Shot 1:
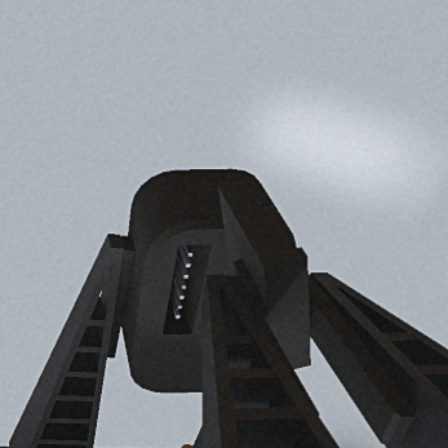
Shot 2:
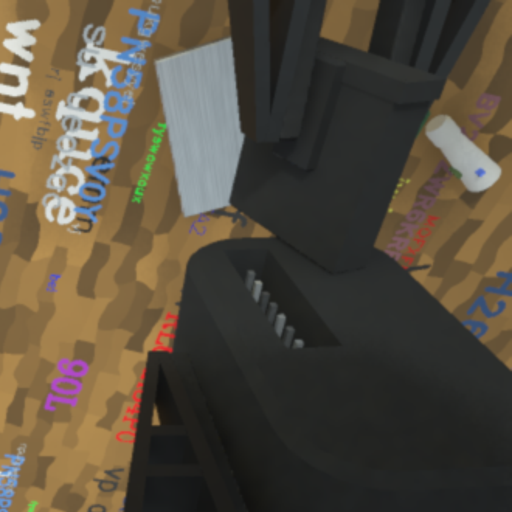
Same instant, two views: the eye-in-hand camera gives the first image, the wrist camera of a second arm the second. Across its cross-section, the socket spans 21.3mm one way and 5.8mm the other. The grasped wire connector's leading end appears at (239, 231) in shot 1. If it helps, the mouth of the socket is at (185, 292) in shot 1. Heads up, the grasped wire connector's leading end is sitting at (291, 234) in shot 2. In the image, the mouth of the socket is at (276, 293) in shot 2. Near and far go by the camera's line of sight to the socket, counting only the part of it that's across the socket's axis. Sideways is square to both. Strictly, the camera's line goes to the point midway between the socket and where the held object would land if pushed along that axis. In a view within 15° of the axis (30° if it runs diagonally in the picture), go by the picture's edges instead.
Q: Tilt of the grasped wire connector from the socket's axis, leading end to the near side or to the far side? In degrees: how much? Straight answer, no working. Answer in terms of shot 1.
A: Near side, 1°

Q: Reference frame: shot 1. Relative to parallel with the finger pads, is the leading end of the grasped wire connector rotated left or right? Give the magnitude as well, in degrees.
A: Left, 2°

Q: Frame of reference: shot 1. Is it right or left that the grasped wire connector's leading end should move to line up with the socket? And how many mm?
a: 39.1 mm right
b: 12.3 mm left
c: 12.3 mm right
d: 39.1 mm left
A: b

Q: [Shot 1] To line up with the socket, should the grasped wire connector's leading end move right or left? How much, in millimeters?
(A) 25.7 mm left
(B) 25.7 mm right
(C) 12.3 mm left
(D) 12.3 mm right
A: C

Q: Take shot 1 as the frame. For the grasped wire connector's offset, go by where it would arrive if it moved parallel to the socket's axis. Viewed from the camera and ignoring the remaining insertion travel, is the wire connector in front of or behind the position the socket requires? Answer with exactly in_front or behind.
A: in_front

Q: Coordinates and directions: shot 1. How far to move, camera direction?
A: 8.8 mm away from the camera.

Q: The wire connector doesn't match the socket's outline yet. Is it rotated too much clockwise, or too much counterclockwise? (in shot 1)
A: It's rotated too much counterclockwise.

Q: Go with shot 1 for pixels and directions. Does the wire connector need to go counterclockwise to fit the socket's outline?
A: No

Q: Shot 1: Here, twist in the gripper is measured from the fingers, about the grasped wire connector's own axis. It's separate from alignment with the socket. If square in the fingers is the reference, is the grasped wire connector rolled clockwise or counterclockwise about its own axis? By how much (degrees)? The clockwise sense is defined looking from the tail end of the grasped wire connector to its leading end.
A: Counterclockwise, 18°
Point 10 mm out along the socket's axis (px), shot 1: (198, 330)
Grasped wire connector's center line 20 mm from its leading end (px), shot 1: (284, 311)
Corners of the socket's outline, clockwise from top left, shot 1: (178, 245), (212, 244), (191, 333), (162, 334)
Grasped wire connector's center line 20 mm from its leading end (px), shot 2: (341, 70)
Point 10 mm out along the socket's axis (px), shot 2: (298, 210)
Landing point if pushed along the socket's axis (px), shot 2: (290, 237)
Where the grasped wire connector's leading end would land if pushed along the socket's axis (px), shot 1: (239, 230)
